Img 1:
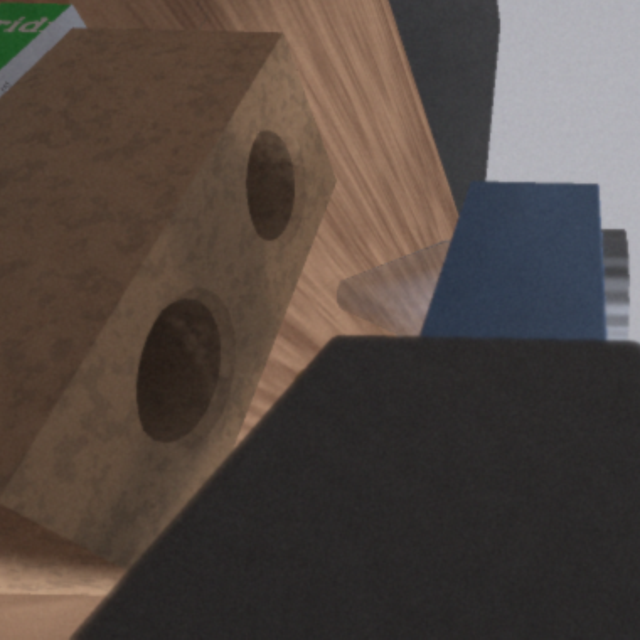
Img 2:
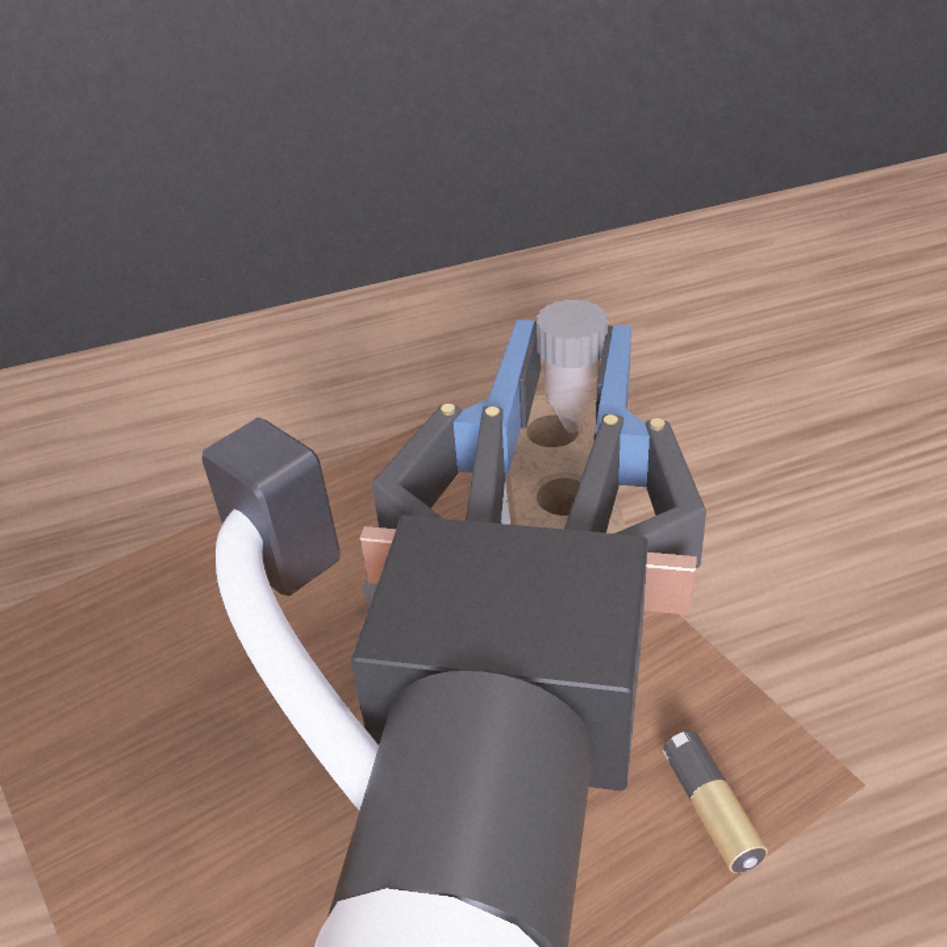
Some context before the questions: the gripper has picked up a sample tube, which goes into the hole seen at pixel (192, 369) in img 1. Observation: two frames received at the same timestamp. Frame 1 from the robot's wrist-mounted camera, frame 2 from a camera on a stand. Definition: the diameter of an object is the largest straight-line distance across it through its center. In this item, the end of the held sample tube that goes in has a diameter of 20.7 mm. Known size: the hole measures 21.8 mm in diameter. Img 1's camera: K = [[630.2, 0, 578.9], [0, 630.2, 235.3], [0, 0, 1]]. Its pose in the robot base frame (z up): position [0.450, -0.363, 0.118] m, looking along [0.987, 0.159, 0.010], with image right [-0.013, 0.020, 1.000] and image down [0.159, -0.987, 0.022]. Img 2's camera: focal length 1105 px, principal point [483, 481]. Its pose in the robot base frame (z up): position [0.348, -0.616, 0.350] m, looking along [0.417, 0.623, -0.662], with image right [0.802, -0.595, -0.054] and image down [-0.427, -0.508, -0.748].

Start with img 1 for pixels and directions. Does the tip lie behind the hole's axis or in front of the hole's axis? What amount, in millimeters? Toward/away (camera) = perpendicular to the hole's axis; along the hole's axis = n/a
15 mm behind

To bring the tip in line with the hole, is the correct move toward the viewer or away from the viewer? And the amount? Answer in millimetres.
15 mm toward
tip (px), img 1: [341, 294]
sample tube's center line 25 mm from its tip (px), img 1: [479, 297]
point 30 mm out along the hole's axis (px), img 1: [386, 372]
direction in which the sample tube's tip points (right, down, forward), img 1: [-1.00, -0.02, -0.01]
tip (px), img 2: [572, 428]
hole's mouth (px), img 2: [564, 493]
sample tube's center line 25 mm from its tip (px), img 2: [572, 377]
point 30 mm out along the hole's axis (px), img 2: [564, 433]
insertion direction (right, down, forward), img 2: [0.05, 0.75, 0.66]
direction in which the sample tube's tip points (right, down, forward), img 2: [0.05, 0.75, 0.66]
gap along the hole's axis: 17 mm
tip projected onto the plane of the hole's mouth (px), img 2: [572, 461]
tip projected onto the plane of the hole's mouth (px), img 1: [248, 292]

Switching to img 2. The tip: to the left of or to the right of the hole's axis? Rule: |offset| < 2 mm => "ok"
right

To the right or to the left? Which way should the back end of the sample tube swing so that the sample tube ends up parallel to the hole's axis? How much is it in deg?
0.0°
